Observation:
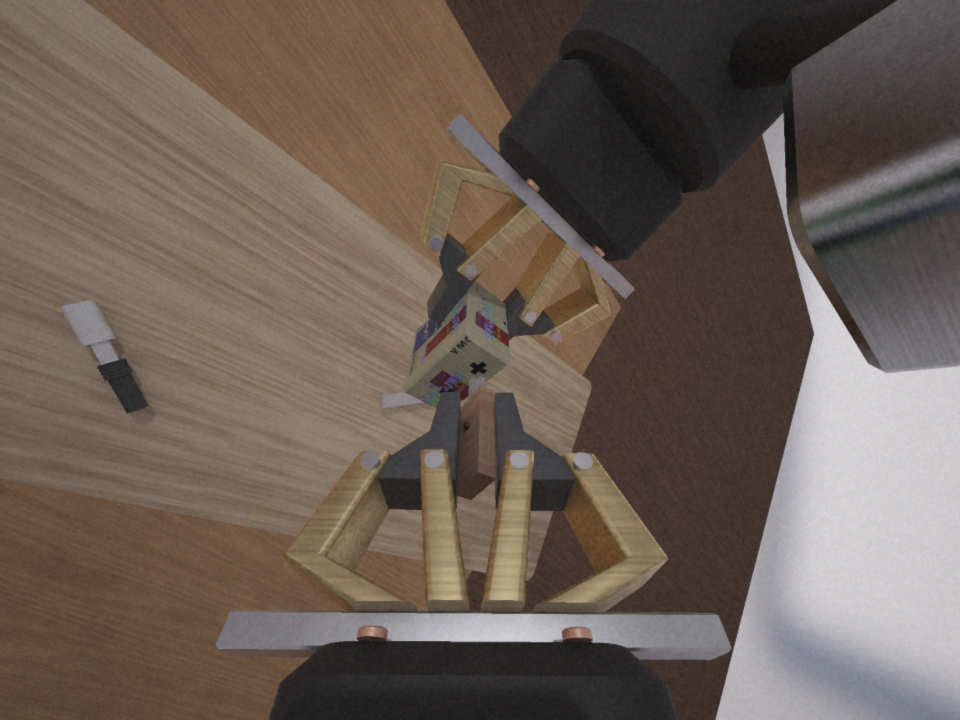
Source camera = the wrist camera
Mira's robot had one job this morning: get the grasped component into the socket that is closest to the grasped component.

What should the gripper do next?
Twist the grasped component 10° clockwise, as seen from its back end. Then push it straight in.
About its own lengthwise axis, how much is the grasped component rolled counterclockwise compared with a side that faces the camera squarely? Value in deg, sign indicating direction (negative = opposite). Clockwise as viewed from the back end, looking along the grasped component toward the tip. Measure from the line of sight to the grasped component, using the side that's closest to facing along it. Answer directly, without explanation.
-29
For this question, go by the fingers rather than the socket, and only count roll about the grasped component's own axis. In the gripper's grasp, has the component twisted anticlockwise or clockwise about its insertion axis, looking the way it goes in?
Clockwise
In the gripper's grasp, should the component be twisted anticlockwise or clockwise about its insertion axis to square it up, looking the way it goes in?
Anticlockwise
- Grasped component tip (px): [478, 381]
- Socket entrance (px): [478, 368]
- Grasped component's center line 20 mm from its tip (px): [476, 430]
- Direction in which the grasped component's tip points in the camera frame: [0.02, -0.66, 0.75]
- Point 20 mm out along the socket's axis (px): [477, 413]
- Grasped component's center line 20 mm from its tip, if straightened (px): [477, 430]
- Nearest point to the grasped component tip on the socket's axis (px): [478, 381]
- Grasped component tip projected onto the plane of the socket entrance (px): [478, 368]
